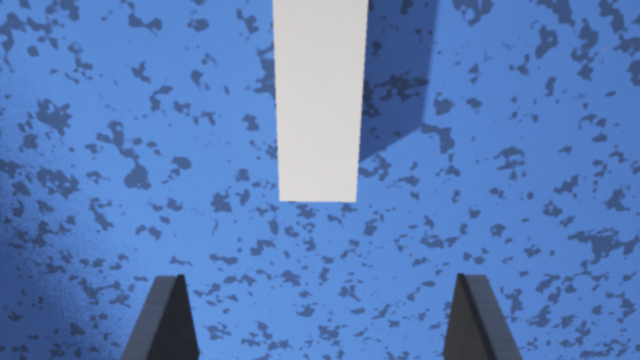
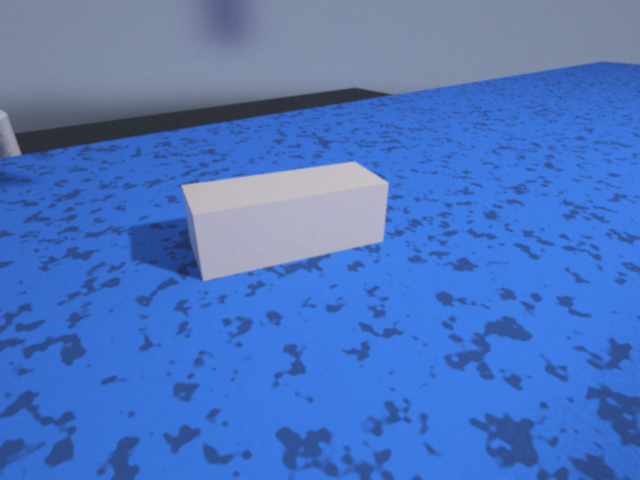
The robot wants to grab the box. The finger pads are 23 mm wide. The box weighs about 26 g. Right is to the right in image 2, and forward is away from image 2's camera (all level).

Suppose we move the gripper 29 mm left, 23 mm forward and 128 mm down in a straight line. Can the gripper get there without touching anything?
No.
